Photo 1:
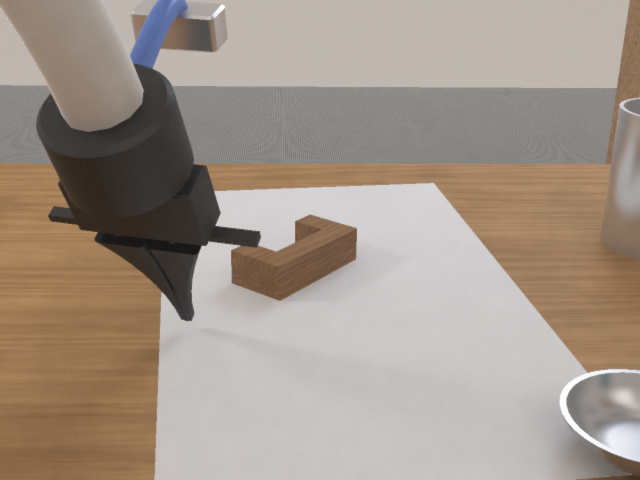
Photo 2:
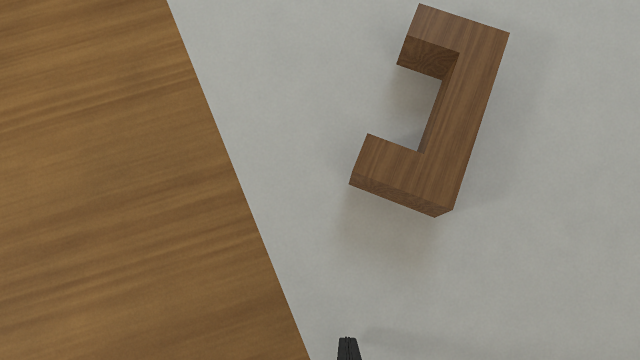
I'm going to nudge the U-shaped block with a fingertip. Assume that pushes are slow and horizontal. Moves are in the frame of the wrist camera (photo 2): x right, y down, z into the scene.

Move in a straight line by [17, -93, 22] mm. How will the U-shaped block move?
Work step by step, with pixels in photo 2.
The push goes from [347, 342] to [378, 137].
In photo 2, it goes mostly up.
The center of mass is at [436, 114]. Projected to the push's height, it's at [433, 118].
The push's line passes left of the center of mass.
Pushing up, left of the center of mass, turns it clockwise.
Answer: It slides, and turns clockwise by about 15° (seen from above).
